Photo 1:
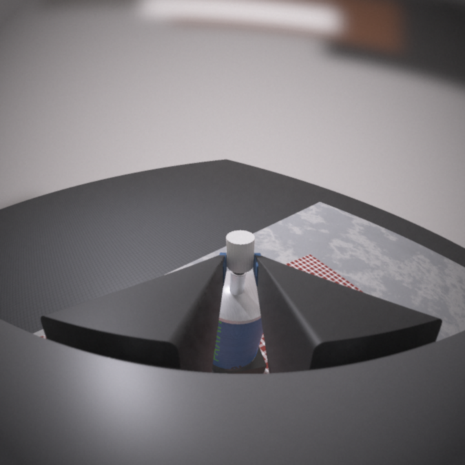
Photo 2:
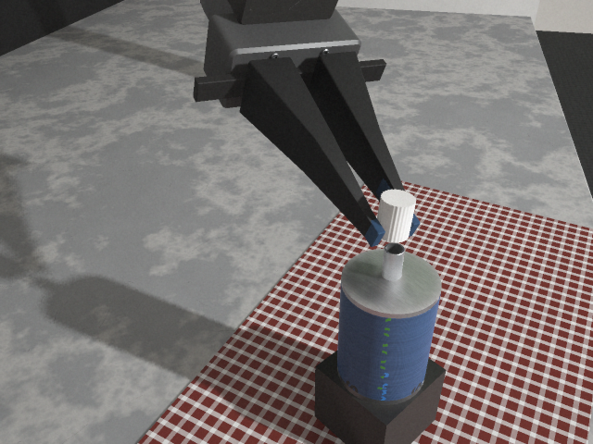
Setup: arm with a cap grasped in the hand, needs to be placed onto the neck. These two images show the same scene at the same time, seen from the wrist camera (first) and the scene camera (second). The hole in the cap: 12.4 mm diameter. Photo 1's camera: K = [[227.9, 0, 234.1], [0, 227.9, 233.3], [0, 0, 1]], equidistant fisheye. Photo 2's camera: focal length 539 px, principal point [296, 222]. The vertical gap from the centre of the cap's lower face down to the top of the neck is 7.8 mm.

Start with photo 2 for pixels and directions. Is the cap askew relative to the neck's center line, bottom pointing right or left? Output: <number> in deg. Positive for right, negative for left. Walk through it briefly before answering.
Bottom at [391, 233]
20 mm back along its center line: [398, 199]
If it were straight, that would be at [395, 200]
The difference has a component of 2.7 px right
At about 2.07 px/mm, that's 2.7 / 2.07 = 1.3 mm
Its upper end leans asin(1.3 / 20) = 4° that way, so its bottom points left
Answer: -4
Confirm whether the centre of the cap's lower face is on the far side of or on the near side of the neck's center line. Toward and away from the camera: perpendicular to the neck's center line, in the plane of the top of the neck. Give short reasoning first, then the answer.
Photo 2: bottom at [391, 233], neck at [394, 248]
Photo 1: bottom at [240, 265], neck at [238, 271]
Let g be the gap along the axis, d the offset away from photo 2's camera, and s the offset to the right in photo 2
s ≈ -2.3 mm
In photo 2 it looks 7.7 mm out along the axis: 0.8 g + 0.6 d = 7.7
In photo 1 it looks 4.2 mm out along the axis: 0.79 g - 0.5 d + 0.36 s = 4.2
Solving: g = 7.9 mm, d = 2.4 mm
Answer: far side
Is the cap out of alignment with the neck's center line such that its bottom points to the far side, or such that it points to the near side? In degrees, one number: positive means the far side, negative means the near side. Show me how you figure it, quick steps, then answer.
If it were straight, the cap would be seen about 54° from end-on
It's seen about 57° from end-on
Its upper end leans 57 - 54 = 3° to the far side, so its bottom points to the near side
Answer: -3
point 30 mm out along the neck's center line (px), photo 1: [243, 232]
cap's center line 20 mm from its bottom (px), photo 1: [240, 238]
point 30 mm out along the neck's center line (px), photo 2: [400, 199]
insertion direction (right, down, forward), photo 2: [0.01, 0.82, 0.57]
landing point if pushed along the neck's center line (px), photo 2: [390, 245]
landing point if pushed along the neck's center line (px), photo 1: [238, 274]
